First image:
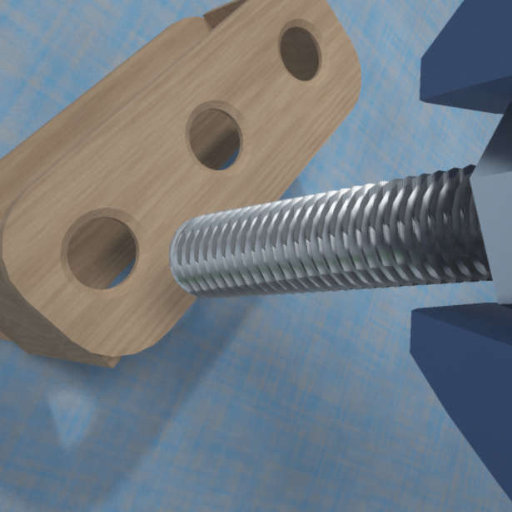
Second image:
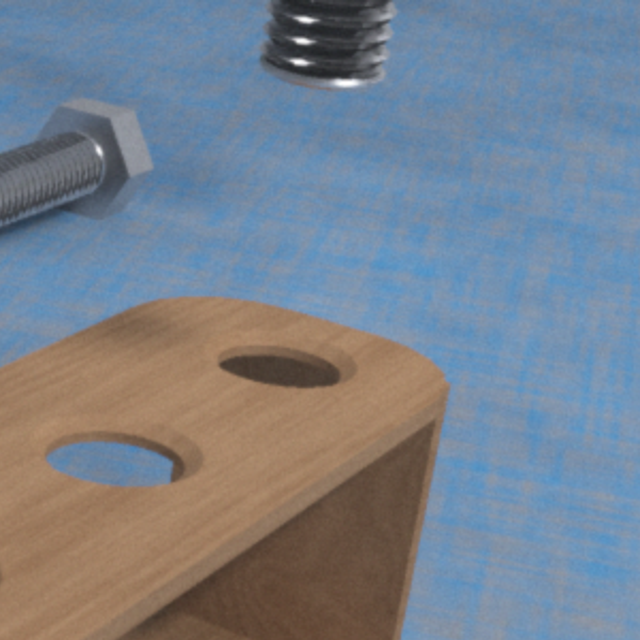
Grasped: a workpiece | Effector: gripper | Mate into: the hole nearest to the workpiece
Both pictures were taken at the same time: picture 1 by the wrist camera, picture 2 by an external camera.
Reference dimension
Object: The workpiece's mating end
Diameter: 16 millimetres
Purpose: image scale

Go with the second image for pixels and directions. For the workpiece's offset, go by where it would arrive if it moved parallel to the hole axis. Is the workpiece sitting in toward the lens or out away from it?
out
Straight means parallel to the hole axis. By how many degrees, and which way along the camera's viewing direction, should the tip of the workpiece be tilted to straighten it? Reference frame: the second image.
3° toward the camera
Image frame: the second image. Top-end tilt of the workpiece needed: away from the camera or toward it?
The top end needs tilting 3° away from the camera.
